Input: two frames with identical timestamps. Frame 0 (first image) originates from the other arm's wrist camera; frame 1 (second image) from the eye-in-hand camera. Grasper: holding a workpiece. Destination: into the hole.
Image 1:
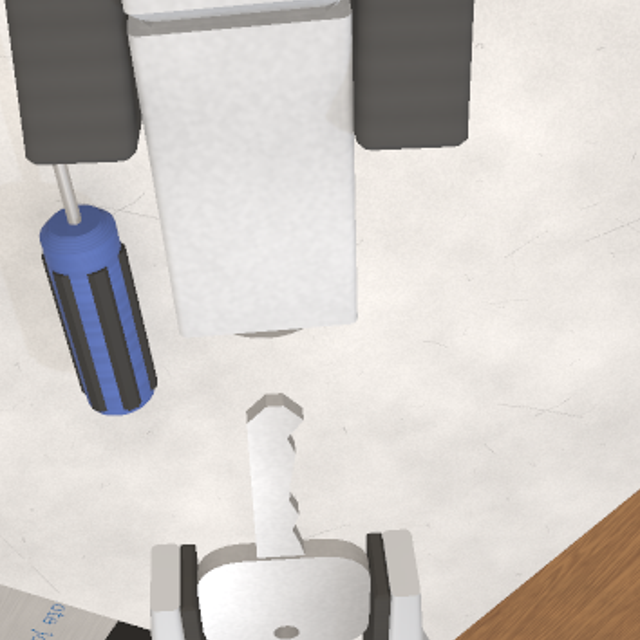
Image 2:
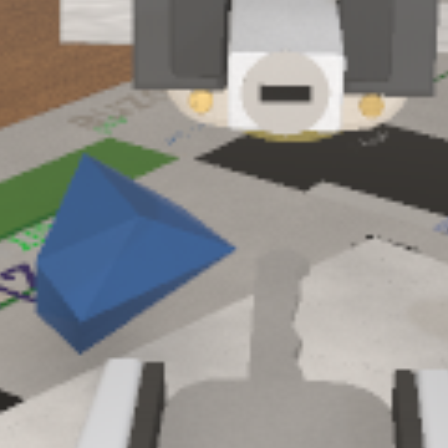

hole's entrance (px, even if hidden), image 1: (265, 290)
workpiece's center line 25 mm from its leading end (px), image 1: (280, 517)
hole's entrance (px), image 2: (285, 93)
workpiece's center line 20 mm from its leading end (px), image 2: (280, 332)
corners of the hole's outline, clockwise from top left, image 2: (259, 84), (311, 86), (311, 102), (259, 101)
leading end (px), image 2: (283, 255)

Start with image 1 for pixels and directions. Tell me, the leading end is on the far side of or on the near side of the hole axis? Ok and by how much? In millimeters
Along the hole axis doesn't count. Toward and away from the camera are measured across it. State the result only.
11.1 mm to the far side

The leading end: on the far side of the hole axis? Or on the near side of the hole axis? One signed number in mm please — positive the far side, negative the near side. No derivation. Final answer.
11.1
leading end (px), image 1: (274, 400)
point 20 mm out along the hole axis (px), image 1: (277, 418)
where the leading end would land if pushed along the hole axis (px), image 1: (256, 217)
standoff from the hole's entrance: 30.0 mm
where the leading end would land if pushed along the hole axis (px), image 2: (280, 162)
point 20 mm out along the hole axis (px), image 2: (287, 149)
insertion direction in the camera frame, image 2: [-0.02, -0.55, 0.84]
